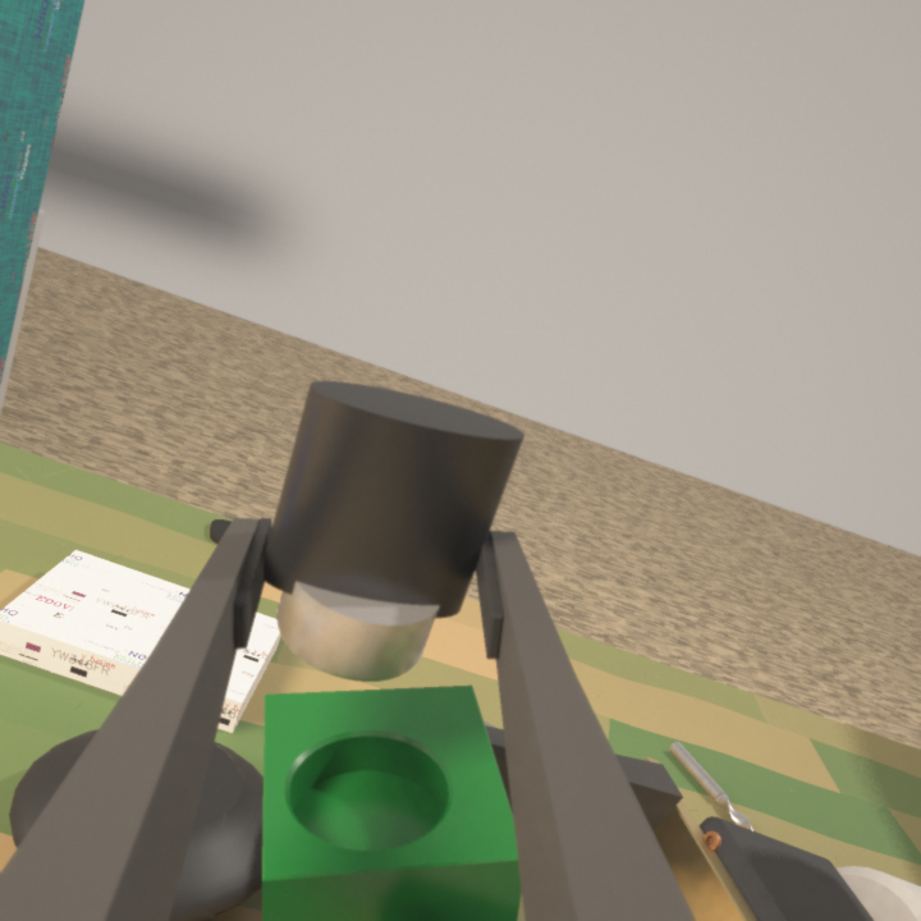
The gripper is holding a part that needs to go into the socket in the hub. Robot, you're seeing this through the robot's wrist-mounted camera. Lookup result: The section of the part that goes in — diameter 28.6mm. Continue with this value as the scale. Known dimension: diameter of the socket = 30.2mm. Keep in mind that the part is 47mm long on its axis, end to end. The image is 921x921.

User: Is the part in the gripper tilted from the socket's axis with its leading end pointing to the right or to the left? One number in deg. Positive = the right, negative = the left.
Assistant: -13
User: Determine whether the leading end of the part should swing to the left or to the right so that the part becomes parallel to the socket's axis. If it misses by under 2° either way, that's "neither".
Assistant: Right
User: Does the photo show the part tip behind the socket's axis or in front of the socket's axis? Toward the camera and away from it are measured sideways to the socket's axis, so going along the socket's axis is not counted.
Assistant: Behind
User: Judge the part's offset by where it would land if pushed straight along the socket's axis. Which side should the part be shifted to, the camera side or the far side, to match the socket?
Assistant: The camera side, 12 mm.
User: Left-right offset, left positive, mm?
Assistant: 5 mm
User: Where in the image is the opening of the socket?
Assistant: (369,785)
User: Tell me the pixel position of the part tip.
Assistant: (349,635)
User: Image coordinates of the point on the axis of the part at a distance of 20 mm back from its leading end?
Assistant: (377,545)
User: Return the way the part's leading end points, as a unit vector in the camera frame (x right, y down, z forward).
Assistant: [-0.30, 0.88, 0.37]
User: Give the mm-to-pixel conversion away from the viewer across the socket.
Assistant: 3.8
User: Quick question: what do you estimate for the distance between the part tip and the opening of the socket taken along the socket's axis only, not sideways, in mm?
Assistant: 26 mm
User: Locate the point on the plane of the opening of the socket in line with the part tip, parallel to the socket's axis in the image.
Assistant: (344,743)
